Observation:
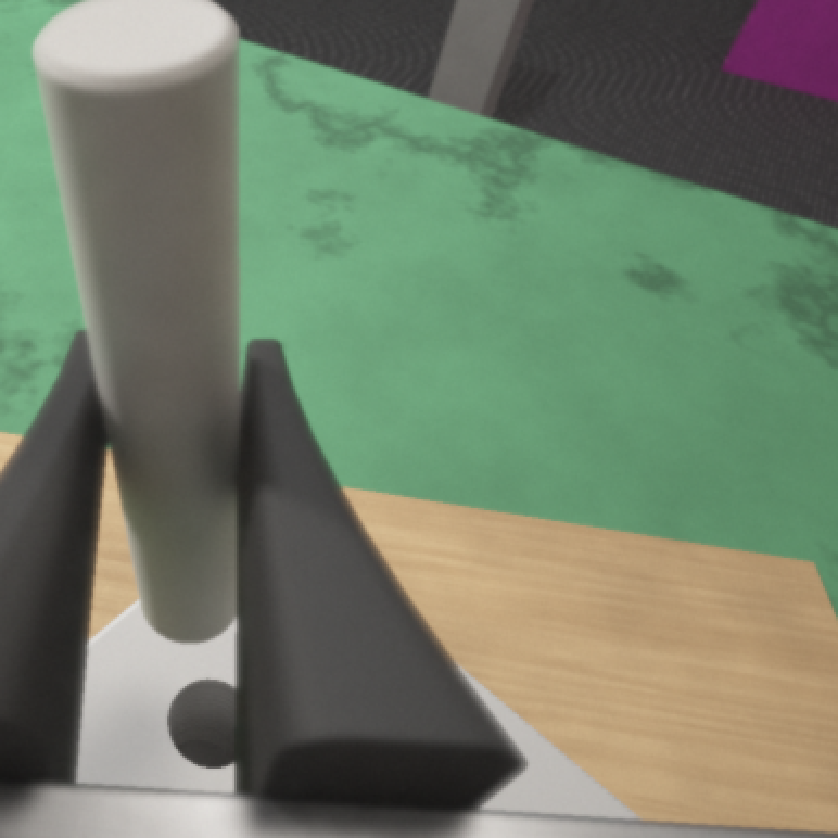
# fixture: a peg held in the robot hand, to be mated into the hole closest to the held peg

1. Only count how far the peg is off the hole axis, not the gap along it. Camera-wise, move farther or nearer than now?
Nearer
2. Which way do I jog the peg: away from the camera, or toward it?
toward
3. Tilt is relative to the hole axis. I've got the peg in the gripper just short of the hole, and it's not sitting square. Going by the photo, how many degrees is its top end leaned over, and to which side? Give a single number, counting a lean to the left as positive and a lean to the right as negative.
5.9°
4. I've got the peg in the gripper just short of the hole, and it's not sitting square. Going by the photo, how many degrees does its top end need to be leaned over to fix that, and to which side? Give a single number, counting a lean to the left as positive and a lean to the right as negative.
-5.9°
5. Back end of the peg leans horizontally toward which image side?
Left
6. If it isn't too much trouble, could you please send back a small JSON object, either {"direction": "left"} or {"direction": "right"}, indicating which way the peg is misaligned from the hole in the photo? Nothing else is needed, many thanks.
{"direction": "left"}
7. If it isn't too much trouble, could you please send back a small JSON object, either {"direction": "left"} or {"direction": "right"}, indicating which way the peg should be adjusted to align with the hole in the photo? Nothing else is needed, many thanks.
{"direction": "right"}
